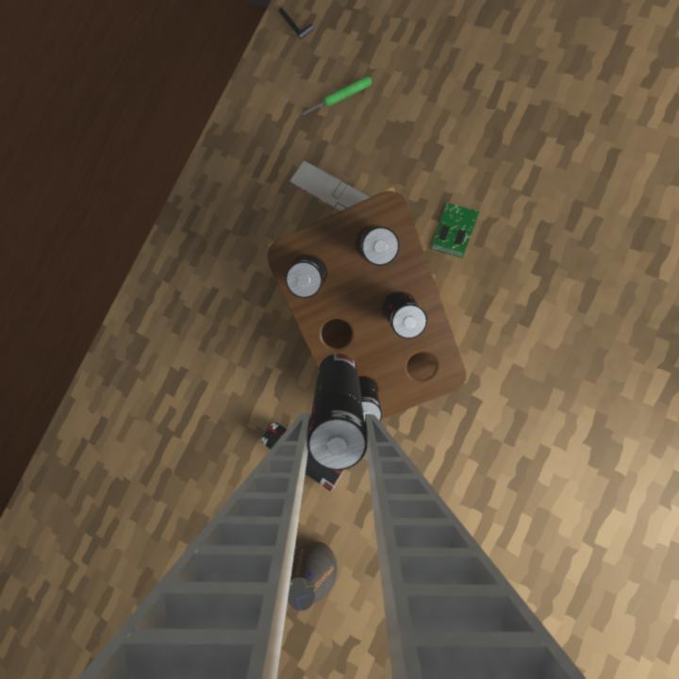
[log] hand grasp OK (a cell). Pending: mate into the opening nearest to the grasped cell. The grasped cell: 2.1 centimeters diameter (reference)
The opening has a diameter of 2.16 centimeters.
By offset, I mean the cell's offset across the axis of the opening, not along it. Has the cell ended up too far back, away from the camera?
Yes
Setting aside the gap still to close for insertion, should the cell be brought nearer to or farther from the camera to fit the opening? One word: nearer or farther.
nearer
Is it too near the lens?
No
